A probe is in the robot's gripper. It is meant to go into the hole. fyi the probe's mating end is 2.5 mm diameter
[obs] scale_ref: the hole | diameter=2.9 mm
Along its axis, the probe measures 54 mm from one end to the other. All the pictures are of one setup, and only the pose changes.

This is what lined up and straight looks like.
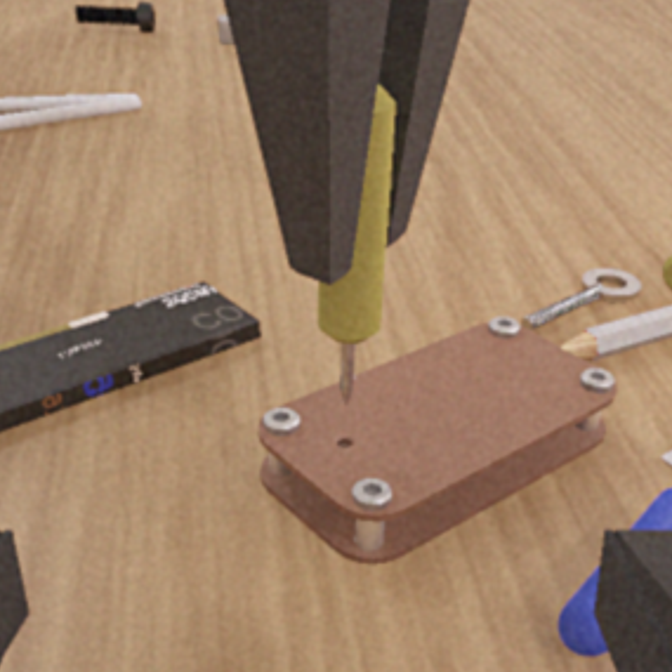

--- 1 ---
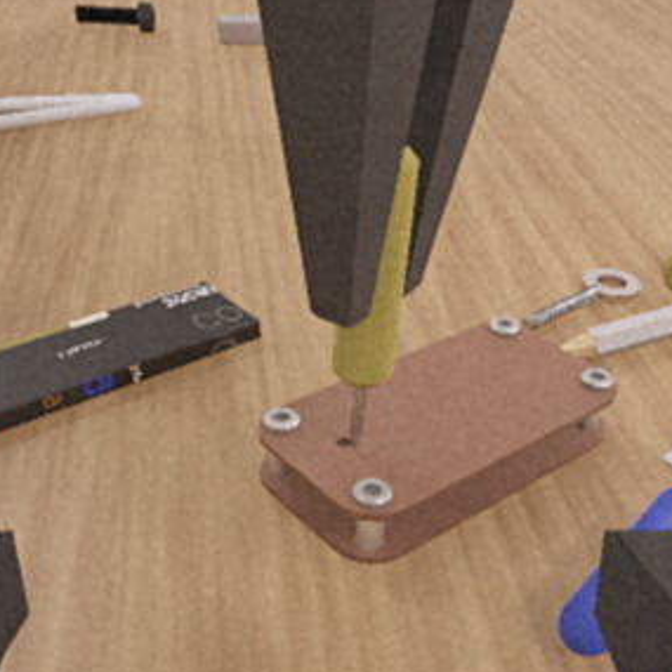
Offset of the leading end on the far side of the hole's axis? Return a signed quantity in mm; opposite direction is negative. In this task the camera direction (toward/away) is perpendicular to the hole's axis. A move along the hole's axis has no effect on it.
-2.6

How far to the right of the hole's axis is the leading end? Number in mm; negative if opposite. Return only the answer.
1.8

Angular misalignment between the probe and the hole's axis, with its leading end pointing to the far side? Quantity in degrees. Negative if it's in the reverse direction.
-4

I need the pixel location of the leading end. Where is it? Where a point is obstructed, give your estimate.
[354, 449]

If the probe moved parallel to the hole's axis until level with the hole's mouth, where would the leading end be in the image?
[354, 450]

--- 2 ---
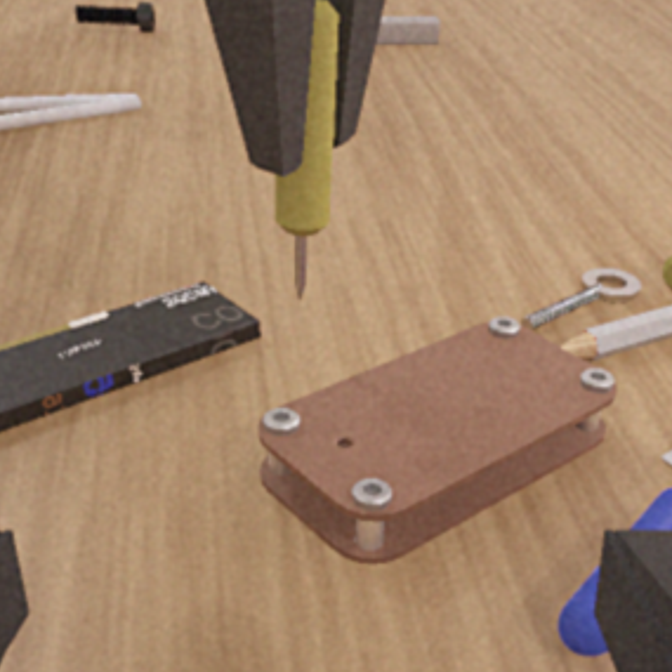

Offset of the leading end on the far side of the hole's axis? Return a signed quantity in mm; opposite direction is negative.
32.9

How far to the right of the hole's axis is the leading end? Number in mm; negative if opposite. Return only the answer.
-9.1

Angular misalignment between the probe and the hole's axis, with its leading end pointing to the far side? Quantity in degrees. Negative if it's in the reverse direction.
-4

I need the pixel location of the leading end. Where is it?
[300, 300]

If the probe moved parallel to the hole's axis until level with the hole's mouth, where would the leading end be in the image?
[300, 348]

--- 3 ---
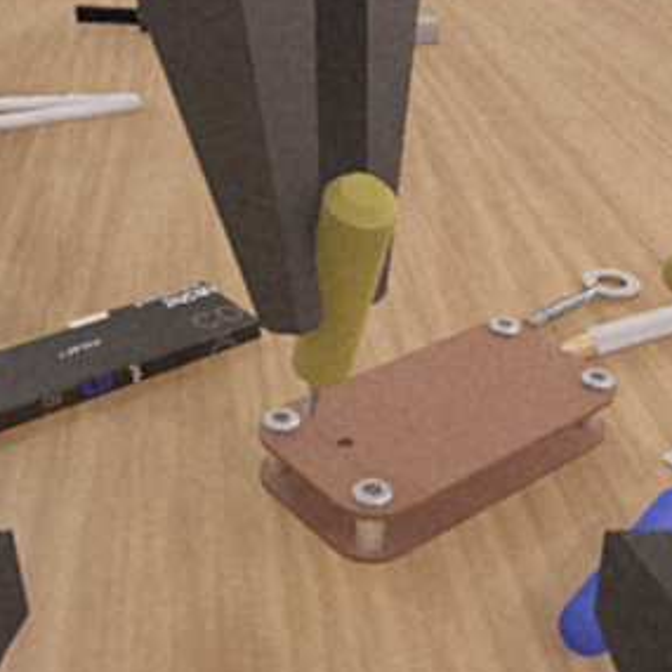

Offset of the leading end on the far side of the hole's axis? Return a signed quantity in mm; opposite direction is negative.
5.1

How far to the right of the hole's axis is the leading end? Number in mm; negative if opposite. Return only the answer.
-7.0

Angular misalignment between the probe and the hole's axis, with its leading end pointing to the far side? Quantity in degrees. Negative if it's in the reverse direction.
18

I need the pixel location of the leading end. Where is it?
[307, 419]

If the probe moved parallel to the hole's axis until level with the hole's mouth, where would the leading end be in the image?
[307, 424]

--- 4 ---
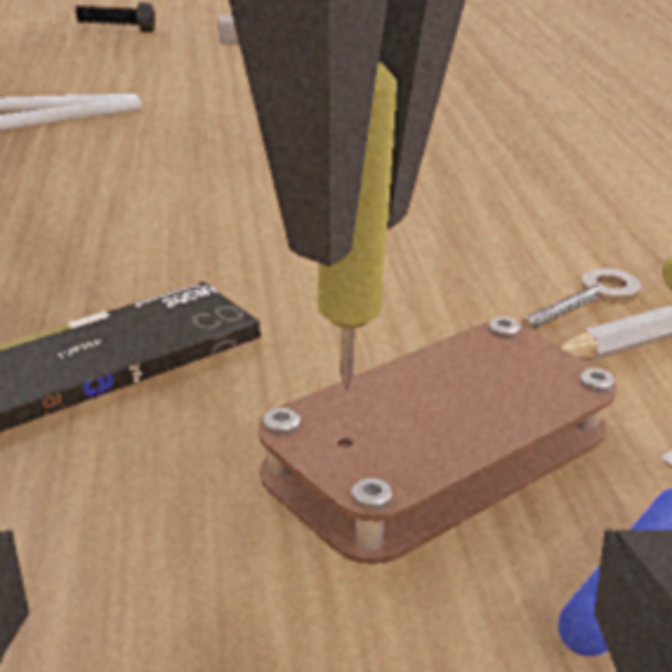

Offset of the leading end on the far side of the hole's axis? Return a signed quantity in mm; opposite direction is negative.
0.1

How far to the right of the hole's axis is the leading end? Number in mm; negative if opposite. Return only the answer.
-0.1

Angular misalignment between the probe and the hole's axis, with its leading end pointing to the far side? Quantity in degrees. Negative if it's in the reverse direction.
0

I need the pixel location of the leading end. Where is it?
[346, 391]

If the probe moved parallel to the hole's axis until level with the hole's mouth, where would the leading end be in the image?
[344, 441]
